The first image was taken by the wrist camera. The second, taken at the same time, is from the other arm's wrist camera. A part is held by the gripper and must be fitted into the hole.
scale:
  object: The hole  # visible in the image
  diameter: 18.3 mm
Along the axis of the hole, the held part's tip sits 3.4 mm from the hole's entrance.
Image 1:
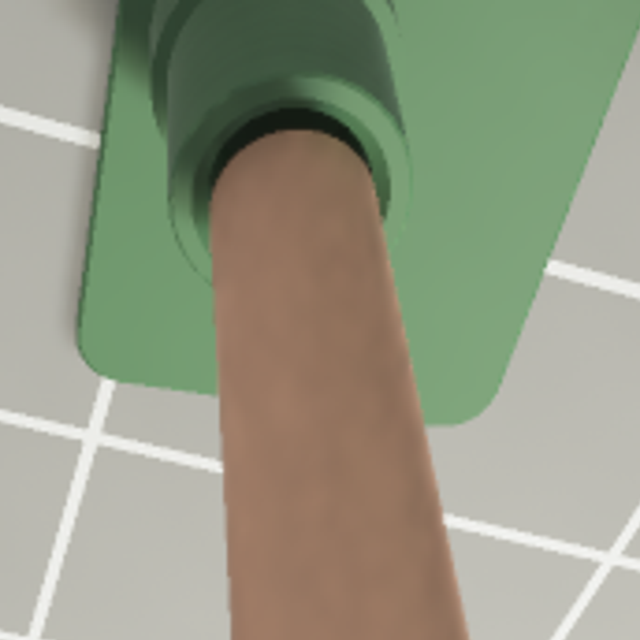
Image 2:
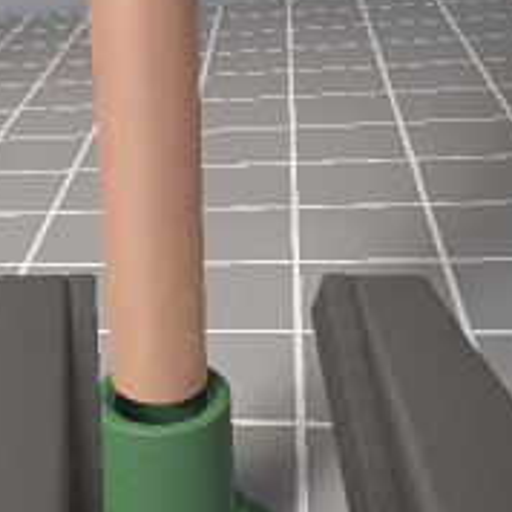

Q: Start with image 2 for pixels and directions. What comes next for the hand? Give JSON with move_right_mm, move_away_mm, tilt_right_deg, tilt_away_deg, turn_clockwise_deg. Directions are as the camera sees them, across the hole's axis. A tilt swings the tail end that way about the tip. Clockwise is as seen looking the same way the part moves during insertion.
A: {"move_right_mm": 0.0, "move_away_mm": 0.1, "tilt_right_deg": -2, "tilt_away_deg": 0, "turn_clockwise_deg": 0}
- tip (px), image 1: (292, 214)
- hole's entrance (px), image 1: (290, 199)
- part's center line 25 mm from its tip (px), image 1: (308, 337)
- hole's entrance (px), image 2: (160, 392)
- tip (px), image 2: (159, 377)
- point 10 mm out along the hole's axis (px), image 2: (156, 347)
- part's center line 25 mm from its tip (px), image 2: (154, 259)
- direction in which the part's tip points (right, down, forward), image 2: [0.08, 0.92, 0.39]
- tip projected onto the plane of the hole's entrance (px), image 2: (160, 392)
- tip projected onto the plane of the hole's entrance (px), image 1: (291, 199)
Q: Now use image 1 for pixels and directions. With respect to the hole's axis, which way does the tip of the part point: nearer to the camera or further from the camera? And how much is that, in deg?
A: 2° further
